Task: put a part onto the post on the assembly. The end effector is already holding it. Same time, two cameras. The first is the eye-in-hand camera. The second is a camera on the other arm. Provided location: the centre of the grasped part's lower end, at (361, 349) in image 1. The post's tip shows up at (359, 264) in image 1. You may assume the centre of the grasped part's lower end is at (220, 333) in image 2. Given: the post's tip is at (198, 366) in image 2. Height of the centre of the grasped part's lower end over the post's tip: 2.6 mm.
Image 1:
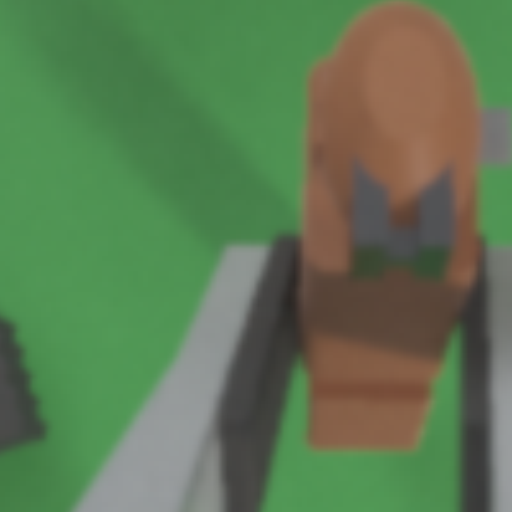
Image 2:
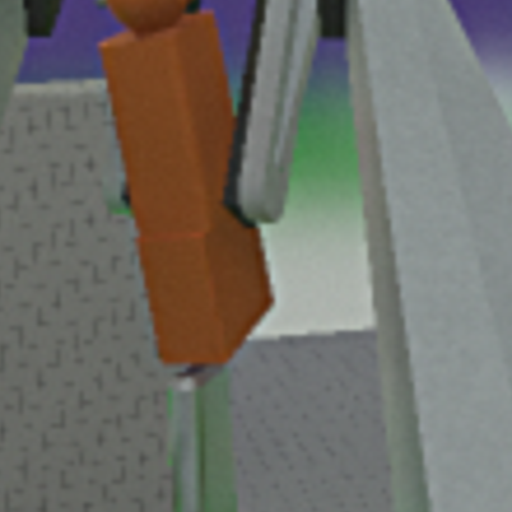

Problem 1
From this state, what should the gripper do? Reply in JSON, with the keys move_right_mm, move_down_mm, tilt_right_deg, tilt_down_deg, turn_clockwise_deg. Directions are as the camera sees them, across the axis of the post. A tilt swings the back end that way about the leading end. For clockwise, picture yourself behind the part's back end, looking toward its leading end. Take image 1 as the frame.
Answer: {"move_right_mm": -0.3, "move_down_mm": -9.4, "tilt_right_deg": -4, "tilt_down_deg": 11, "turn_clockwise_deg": -2}
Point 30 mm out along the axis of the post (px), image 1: (351, 213)
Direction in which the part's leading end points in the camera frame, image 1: [-0.05, 0.35, 0.94]
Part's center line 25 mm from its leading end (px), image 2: (187, 176)
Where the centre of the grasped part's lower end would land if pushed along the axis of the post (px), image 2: (221, 351)
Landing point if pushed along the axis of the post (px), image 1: (362, 352)
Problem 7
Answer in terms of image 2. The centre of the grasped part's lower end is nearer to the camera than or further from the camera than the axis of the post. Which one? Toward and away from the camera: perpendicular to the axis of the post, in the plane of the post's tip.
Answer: Further
